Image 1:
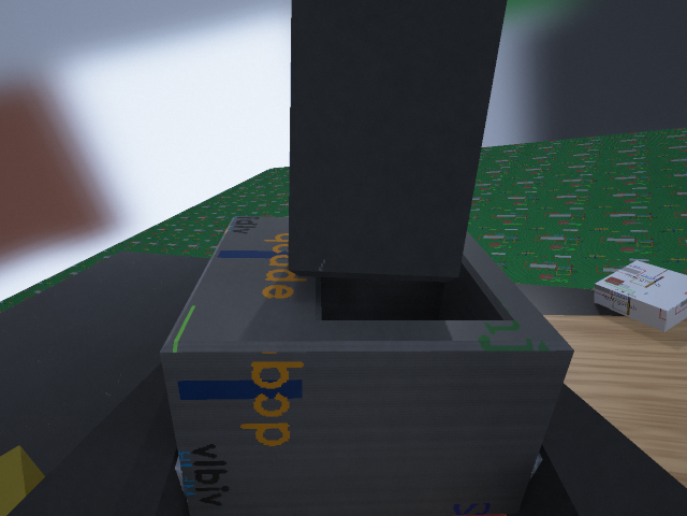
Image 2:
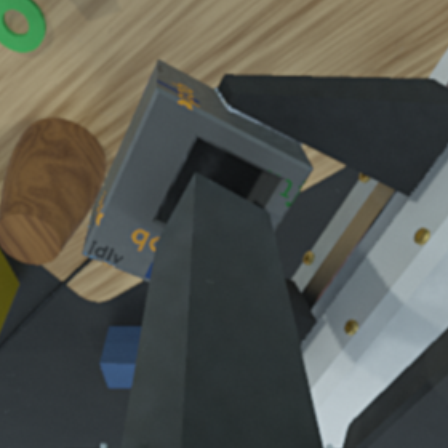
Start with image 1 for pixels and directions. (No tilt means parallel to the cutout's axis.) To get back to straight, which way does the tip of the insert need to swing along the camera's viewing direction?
Away from the camera

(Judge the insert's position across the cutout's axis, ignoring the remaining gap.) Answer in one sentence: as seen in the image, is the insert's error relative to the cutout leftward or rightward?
Its error is leftward.

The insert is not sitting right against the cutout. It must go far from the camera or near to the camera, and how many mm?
Far from the camera, by 2 mm.

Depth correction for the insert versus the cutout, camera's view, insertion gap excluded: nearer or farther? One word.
farther

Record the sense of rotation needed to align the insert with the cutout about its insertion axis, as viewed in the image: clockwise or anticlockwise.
anticlockwise
